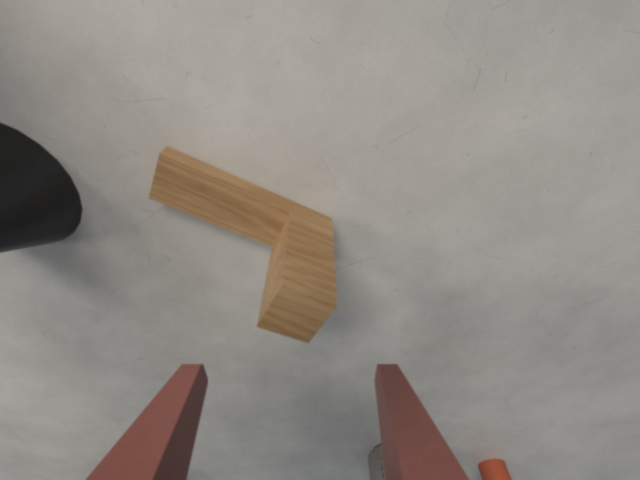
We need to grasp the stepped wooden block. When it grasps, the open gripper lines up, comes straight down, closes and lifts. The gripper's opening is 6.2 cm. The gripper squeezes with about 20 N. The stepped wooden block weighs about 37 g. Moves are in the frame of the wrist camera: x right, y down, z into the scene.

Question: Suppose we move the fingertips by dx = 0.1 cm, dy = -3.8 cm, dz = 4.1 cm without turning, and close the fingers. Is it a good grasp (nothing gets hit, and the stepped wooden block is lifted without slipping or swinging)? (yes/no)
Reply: yes

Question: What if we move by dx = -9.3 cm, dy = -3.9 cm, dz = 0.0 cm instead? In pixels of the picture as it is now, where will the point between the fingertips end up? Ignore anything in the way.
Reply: (34, 262)
